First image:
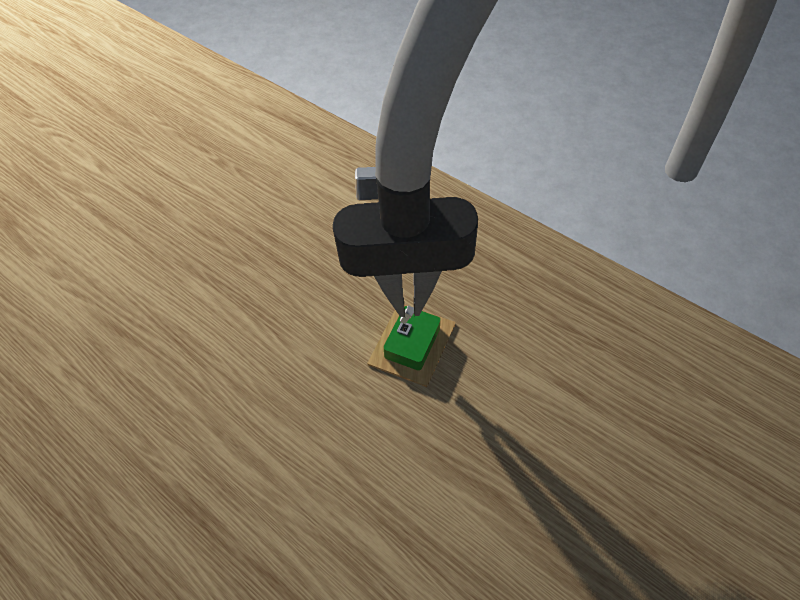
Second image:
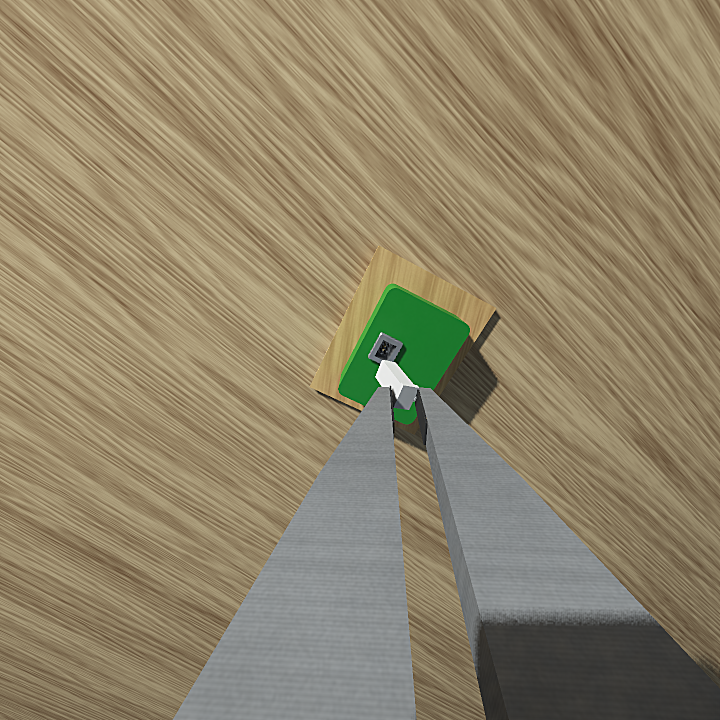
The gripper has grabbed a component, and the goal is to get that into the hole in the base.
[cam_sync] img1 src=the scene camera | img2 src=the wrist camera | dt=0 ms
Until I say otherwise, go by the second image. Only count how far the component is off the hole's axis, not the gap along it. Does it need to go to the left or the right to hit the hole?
right
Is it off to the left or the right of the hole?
left
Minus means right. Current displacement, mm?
1.3 mm
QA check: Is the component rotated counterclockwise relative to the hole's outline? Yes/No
Yes
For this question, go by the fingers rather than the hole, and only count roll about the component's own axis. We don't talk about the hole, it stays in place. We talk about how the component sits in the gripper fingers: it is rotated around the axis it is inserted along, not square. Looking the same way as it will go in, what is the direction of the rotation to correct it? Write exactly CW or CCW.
CCW
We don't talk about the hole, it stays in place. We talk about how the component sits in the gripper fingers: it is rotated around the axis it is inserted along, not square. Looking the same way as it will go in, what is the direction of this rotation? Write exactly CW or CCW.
CW
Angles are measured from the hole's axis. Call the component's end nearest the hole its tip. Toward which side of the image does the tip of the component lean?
Left
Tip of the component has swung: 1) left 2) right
1
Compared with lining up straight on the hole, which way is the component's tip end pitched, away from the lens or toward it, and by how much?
Toward the lens, 11°
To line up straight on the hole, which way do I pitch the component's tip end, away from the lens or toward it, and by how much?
Away from the lens, 11°
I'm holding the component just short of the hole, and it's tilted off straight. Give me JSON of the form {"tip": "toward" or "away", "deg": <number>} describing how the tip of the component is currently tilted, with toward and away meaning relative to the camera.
{"tip": "toward", "deg": 11}
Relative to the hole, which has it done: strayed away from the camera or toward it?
away
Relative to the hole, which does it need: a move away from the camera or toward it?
toward
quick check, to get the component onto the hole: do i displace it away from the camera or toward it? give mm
toward the camera, 1.9 mm
